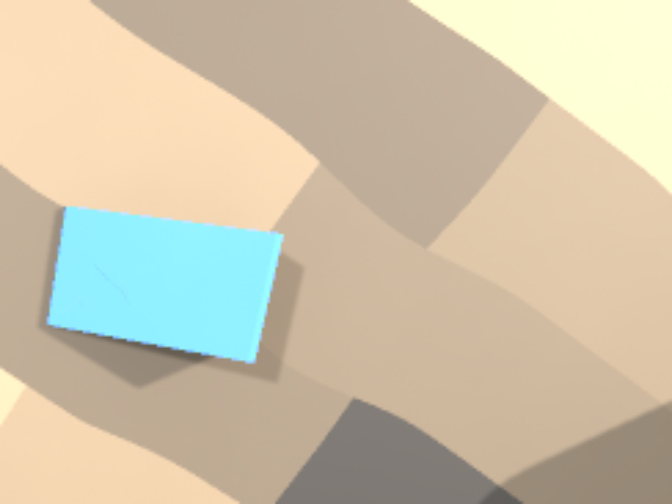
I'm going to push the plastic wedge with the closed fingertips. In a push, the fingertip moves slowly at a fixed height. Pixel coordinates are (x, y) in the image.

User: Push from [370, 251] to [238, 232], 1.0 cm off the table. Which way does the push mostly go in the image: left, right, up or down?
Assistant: left

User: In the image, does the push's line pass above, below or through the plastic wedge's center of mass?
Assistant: Above it

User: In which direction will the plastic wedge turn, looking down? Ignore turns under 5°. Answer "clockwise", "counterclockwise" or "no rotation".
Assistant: counterclockwise
